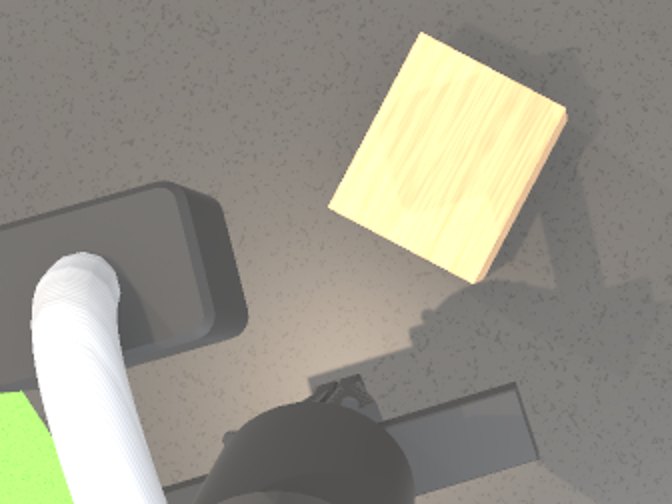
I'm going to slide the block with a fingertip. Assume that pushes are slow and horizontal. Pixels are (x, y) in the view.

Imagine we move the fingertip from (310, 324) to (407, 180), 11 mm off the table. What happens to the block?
It slides, and turns clockwise by about 10° (seen from above).
